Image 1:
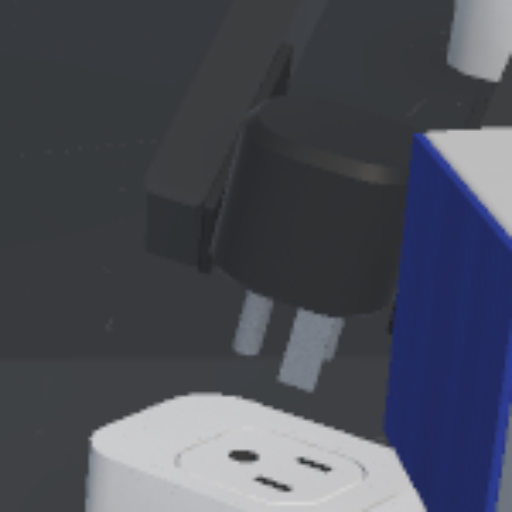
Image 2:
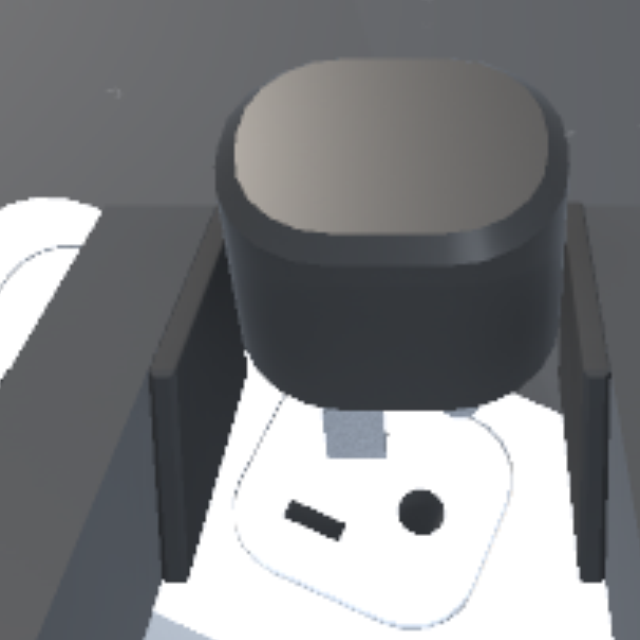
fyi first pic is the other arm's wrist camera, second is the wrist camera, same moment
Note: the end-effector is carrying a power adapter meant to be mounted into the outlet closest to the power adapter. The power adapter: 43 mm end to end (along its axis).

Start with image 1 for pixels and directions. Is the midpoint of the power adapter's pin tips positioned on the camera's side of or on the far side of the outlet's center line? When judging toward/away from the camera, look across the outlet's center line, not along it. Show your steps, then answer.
Image 1: leading end at (277, 360), outlet at (270, 465)
Image 2: leading end at (406, 402), outlet at (376, 491)
Let g be the gap along the axis, d the offset away from image 1's camera, and s the offset to the right in image 1
s ≈ -1.1 mm
In image 1 it looks 18.4 mm out along the axis: 0.92 g + 0.39 d = 18.4
In image 2 it looks 10.0 mm out along the axis: 0.39 g - 0.83 d - 0.4 s = 10.0
Solving: g = 20.7 mm, d = -1.8 mm
So: camera's side

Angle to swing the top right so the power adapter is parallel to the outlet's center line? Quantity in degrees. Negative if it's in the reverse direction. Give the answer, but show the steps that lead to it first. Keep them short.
Leading end at (277, 360)
30 mm back along its center line: (323, 205)
If it were straight, that would be at (298, 192)
The difference has a component of 26.0 px right
At about 6.1 px/mm, that's 26.0 / 6.1 = 4.3 mm
Its top leans asin(4.3 / 30) = 8° that way, so its leading end points left
So: -8

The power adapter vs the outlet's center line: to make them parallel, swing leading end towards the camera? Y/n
yes

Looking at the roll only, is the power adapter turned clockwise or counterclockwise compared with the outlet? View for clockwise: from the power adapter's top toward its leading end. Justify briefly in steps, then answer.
Across its leading end, its midline runs from (233, 346) to (321, 375)
Matched to the outlet, that would run from (240, 340) to (314, 382)
So it's rolled about 21° counterclockwise
So: counterclockwise

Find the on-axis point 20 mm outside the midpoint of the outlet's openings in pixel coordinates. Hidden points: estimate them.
(283, 361)

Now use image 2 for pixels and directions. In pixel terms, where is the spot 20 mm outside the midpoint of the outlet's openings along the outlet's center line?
(398, 420)

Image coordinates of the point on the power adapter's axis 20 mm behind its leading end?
(400, 294)

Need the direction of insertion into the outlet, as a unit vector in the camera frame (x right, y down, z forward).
[-0.17, 0.58, 0.80]

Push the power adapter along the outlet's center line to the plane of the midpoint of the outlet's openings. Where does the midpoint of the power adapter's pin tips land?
(383, 476)

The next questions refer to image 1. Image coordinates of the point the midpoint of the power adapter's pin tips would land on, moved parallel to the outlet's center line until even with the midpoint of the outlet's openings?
(263, 468)
